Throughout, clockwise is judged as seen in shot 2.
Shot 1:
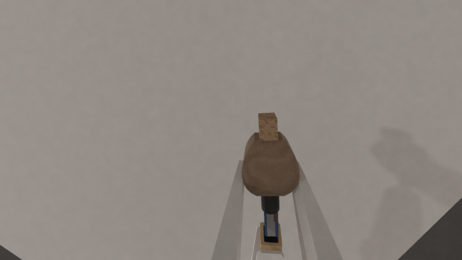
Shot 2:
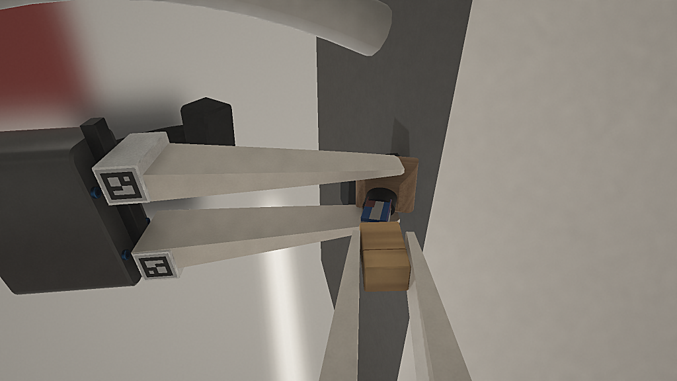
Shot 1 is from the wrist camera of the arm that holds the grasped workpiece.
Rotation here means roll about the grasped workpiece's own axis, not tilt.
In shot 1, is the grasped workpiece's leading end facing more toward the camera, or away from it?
Away
